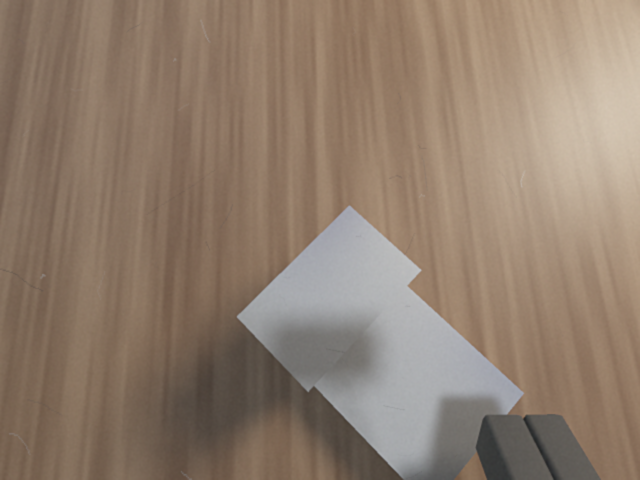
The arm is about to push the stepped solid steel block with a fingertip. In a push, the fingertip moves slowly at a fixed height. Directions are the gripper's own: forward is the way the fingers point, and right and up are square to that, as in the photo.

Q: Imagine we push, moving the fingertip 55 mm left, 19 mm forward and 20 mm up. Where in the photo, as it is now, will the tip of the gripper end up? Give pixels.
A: (317, 329)

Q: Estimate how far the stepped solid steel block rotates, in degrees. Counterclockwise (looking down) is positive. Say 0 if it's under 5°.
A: -20
